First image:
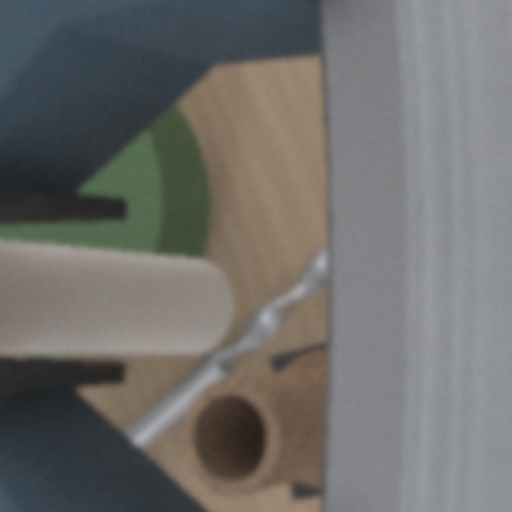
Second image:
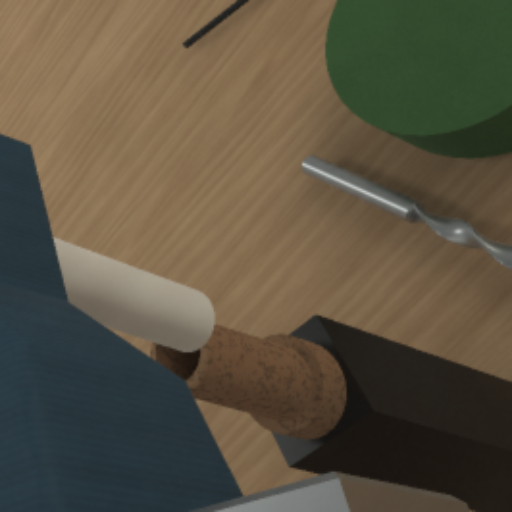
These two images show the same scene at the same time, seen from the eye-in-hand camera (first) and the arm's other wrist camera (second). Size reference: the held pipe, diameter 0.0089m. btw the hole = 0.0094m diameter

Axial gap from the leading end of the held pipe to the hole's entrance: 12.9 mm
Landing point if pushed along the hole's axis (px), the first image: (255, 304)
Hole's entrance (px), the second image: (177, 352)
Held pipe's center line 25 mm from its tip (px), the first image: (42, 299)
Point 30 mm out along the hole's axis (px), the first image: (67, 467)
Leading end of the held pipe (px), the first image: (194, 306)
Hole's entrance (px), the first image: (229, 438)
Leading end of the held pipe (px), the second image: (188, 320)
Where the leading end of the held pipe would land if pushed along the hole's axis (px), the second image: (250, 339)
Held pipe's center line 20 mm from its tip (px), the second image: (86, 285)

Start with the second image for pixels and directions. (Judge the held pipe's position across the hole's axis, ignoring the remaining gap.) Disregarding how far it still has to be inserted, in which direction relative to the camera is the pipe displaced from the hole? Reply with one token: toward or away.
toward

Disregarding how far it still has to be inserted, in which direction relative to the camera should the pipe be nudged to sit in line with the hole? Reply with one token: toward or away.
away

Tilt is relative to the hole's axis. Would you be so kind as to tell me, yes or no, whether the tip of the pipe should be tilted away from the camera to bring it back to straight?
No

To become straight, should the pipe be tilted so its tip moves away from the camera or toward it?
It should be tilted so its tip moves toward the camera.

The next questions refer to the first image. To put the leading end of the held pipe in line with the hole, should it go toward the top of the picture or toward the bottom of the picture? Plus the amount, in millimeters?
Down, 13.4 mm

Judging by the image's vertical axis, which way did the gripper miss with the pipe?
Up
